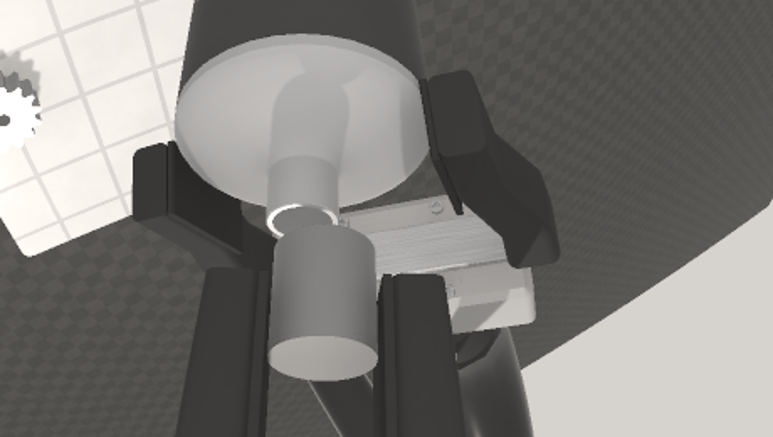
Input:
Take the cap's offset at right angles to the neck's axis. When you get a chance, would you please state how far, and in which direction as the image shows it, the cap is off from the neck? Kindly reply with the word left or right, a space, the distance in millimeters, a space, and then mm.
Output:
right 4.5 mm

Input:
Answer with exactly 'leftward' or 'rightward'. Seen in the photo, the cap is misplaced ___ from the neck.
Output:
rightward

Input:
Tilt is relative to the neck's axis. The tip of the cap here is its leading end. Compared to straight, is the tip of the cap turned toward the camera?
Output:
No

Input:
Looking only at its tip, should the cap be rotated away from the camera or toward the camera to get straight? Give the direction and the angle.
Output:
Toward the camera, 4°

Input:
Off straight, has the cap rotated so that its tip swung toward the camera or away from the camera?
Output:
Away from the camera

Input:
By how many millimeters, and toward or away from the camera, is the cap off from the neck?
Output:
5.0 mm toward the camera.

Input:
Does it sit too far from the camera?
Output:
No.

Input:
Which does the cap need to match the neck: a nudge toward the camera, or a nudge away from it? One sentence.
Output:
It needs a nudge away from the camera.
